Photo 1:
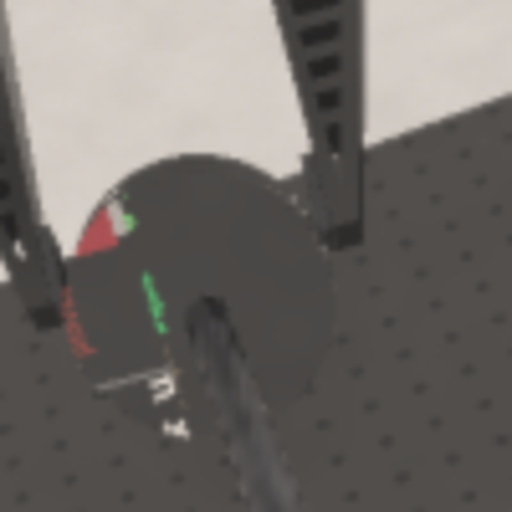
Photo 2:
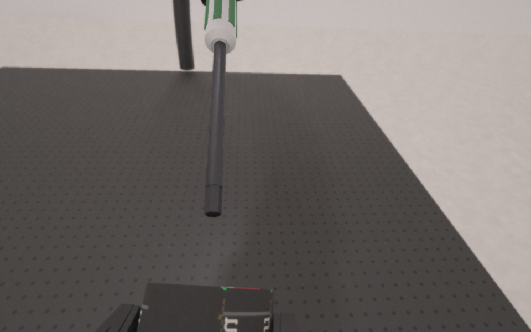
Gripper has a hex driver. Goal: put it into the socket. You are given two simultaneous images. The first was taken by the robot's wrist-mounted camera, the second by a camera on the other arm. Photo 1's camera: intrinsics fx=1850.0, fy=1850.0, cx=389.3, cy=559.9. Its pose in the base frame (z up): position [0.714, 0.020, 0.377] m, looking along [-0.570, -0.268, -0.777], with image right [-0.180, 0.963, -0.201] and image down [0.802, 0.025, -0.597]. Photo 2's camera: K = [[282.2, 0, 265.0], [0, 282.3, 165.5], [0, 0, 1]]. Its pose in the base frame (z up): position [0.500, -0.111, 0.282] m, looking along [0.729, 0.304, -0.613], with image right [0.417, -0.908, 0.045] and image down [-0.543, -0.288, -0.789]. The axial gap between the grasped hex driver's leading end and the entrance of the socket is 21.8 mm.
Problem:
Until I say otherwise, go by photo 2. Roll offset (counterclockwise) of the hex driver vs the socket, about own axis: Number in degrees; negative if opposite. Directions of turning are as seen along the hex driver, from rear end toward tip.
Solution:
-13.3
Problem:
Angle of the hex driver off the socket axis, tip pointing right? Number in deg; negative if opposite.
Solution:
+4.6
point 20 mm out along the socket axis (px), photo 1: [208, 352]
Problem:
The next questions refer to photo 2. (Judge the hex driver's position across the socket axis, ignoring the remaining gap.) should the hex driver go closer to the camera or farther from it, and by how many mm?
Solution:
farther from the camera, 5 mm
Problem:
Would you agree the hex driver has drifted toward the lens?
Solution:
Yes
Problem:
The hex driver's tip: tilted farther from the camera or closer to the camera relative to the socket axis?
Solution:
closer
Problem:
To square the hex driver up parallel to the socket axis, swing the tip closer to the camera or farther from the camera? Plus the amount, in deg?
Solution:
farther, 6.4°
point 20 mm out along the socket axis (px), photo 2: [217, 223]
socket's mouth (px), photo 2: [210, 286]
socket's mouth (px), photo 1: [209, 315]
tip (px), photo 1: [205, 317]
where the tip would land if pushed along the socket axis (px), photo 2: [203, 285]
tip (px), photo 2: [212, 215]
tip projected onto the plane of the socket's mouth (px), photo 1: [206, 279]
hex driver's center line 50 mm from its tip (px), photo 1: [258, 458]
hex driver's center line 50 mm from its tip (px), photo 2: [217, 101]
